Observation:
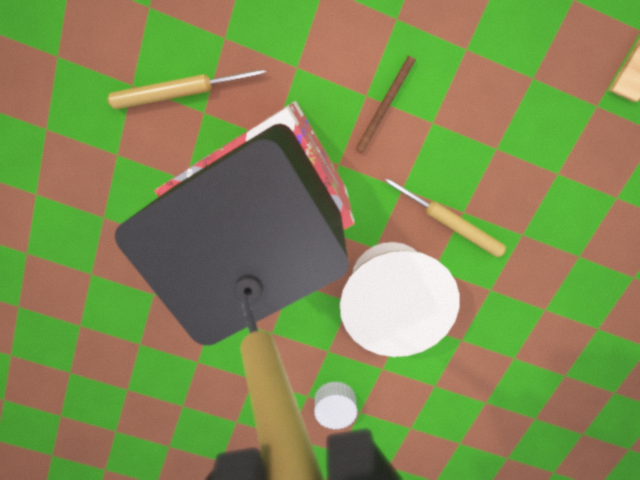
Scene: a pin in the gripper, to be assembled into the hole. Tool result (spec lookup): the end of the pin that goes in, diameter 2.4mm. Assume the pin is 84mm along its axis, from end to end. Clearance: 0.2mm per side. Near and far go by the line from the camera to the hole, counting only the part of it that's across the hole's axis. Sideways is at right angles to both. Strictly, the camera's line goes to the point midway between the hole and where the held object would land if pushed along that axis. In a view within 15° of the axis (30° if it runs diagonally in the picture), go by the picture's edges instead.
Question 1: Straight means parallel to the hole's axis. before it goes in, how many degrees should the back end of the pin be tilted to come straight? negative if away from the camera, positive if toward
-9.4°
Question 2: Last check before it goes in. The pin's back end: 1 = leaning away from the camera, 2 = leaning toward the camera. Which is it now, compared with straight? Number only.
2
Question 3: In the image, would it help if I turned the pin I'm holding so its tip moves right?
Yes
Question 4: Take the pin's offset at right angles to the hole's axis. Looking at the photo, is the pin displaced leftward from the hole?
Yes
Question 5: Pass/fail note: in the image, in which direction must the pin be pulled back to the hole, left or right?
Right
